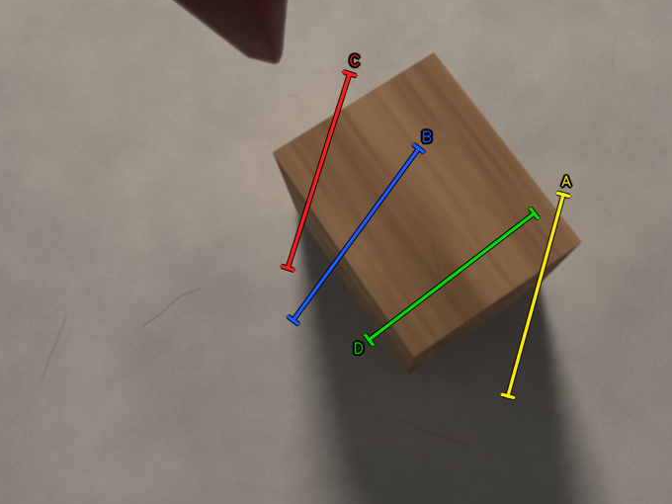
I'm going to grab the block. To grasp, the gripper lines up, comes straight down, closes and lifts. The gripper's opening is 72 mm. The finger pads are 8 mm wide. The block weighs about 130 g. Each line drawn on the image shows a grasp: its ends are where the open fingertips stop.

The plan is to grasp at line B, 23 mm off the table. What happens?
A finger hits the block on the way in.
